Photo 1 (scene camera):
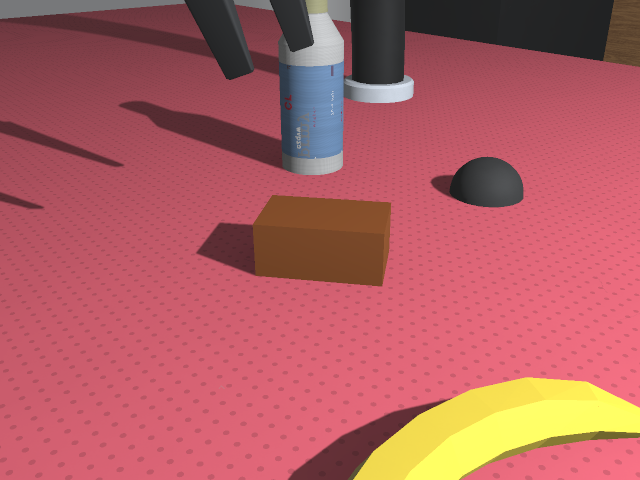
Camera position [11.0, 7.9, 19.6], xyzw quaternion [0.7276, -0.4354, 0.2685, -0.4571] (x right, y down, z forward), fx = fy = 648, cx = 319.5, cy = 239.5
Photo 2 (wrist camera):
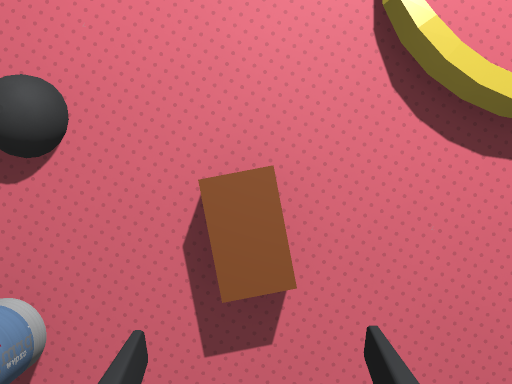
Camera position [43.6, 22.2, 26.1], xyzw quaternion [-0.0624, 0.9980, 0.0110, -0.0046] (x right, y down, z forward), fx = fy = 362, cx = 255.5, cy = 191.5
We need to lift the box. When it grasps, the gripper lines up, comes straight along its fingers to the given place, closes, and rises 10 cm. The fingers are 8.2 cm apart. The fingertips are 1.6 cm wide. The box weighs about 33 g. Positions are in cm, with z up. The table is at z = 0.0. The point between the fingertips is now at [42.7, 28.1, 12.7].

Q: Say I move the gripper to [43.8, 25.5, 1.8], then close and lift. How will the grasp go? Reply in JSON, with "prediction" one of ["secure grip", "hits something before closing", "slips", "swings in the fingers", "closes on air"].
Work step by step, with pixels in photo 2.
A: Open fingertips: [182, 233] and [304, 231]
Their height above the table: 1.8 cm
Way in: clear.
The fingers overlap it by 2.1 cm from their tips.
Width at the pads: 5.0 cm
Once gripped, the pads press on it about 5° from head-on.
Weight: about 33 g
Center of mass: [248, 230]
The pads can hold that.
Answer: {"prediction": "secure grip"}

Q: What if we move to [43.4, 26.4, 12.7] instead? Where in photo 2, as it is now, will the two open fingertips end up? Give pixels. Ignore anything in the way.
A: [133, 299] and [352, 295]
